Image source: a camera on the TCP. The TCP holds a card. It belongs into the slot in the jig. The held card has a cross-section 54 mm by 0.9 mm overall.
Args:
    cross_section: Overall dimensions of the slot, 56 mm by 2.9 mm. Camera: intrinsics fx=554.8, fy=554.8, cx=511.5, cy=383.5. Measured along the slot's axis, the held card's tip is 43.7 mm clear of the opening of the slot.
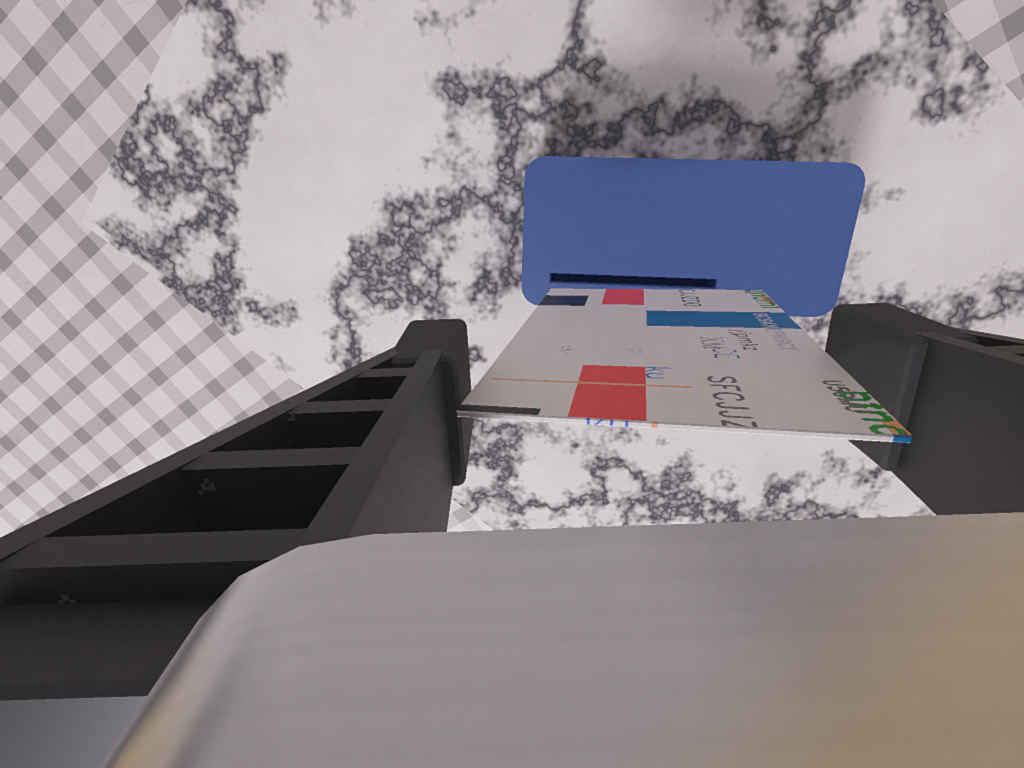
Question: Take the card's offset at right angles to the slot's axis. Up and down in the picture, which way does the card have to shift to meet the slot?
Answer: Down

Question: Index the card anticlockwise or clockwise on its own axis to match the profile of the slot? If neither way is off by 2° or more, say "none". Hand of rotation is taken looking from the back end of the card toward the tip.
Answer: clockwise

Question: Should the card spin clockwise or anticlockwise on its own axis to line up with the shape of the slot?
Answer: clockwise

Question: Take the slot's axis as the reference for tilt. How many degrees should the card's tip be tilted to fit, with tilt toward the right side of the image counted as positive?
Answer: -7°

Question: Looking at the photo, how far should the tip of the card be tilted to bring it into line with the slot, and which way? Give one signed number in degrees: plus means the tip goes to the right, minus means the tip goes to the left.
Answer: -7°
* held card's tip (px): (652, 290)
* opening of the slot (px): (632, 280)
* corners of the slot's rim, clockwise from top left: (550, 273), (716, 279), (715, 287), (550, 281)
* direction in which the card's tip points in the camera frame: [0.21, -0.35, 0.91]
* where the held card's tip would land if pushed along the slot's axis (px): (633, 263)
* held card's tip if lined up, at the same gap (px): (650, 311)
